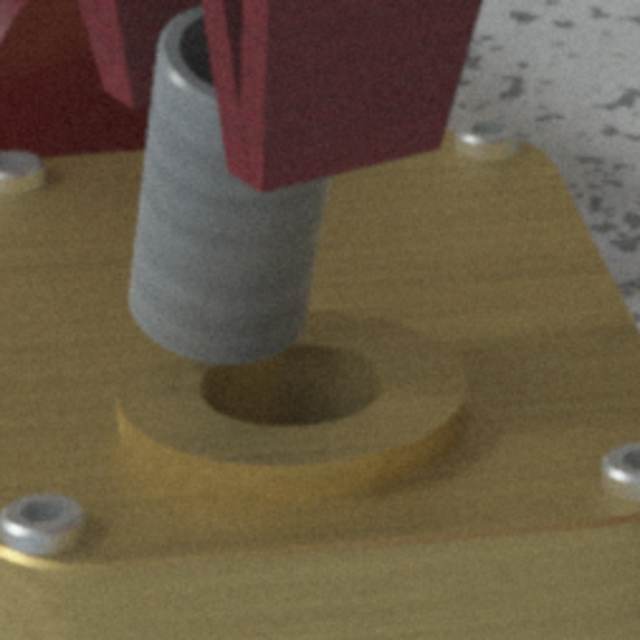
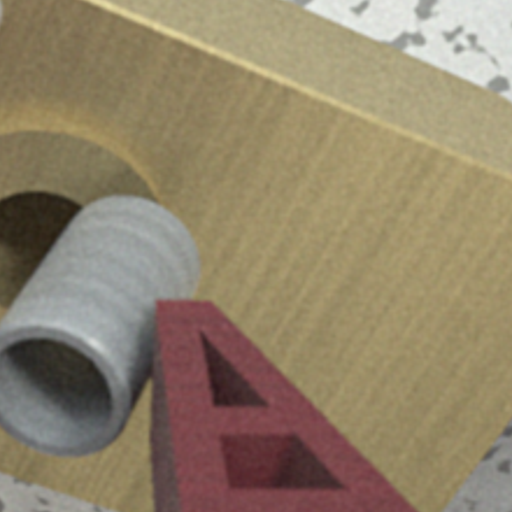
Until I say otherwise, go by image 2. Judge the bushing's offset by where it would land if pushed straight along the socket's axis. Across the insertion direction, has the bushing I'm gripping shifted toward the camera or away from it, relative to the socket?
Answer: It has shifted toward the camera.

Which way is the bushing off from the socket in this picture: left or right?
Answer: right

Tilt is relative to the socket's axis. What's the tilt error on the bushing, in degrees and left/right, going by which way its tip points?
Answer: 18.5° right
